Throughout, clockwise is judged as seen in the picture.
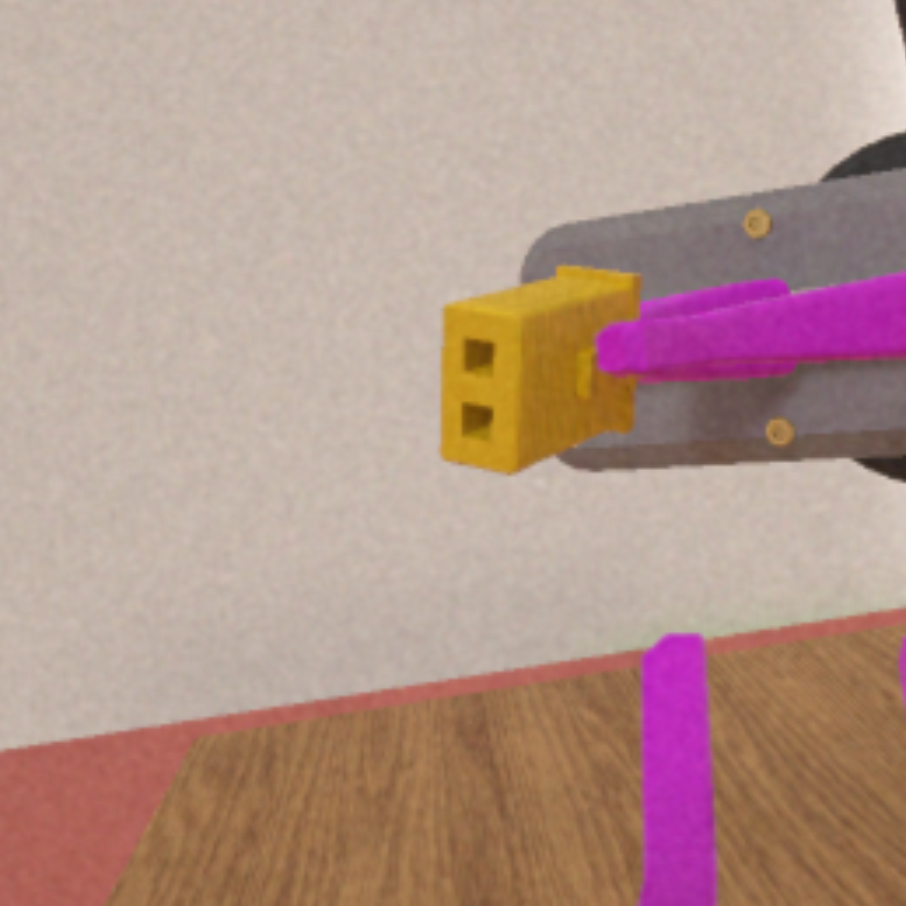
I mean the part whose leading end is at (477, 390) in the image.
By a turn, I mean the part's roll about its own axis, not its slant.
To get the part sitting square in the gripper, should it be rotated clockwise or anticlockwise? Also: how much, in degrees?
14° anticlockwise
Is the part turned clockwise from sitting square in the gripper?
yes
